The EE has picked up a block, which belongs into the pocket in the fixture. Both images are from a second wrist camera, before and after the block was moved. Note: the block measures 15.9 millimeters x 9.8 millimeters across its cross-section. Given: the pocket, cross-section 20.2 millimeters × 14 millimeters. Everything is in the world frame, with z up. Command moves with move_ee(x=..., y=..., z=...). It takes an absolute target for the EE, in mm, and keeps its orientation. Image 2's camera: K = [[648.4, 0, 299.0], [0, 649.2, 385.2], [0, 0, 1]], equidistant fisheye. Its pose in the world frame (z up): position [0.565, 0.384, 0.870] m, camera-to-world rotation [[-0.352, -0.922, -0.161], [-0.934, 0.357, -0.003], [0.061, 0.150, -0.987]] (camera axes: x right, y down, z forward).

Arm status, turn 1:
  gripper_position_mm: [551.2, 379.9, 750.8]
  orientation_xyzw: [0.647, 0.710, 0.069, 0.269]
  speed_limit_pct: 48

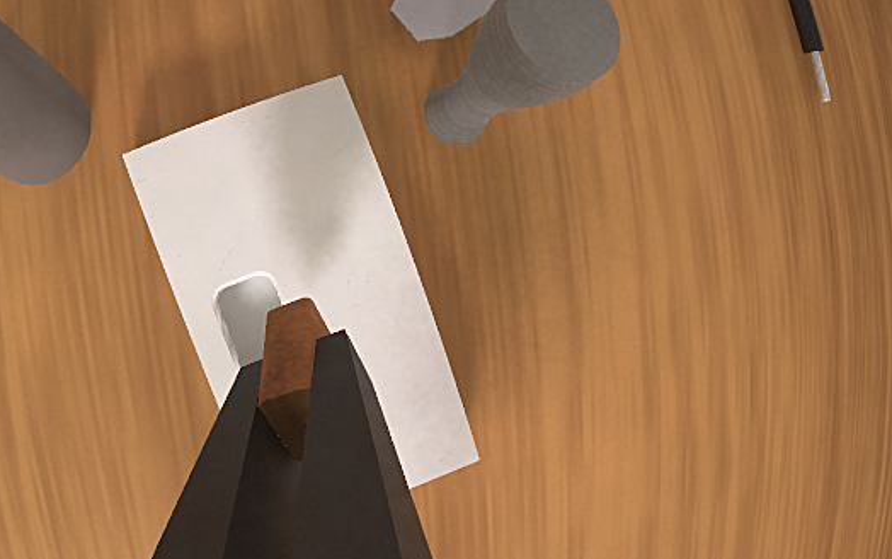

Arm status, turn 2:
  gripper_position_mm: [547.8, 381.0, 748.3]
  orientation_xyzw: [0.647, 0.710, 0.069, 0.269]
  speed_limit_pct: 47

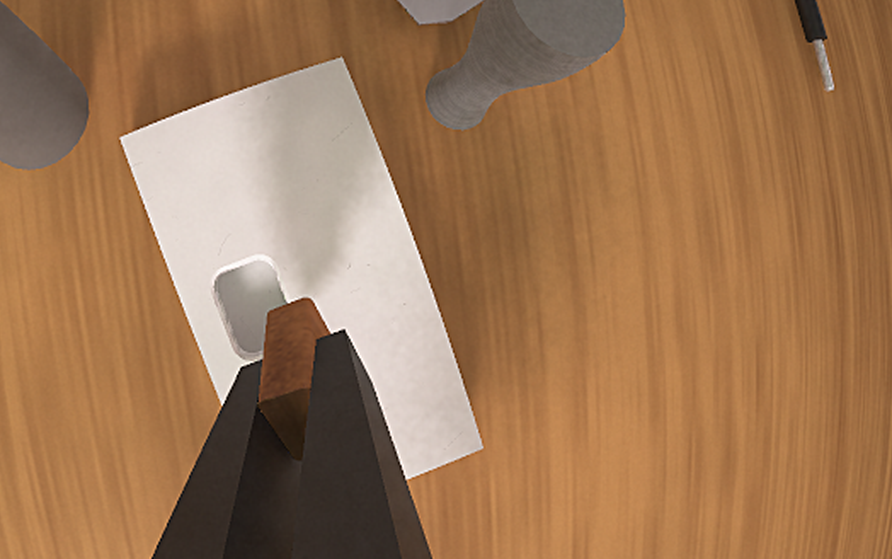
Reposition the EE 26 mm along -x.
move_ee(x=521.8, y=381.0, z=748.3)
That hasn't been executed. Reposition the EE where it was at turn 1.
move_ee(x=551.2, y=379.9, z=750.8)
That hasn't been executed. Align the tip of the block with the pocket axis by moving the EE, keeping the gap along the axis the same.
move_ee(x=555.7, y=388.5, z=748.3)
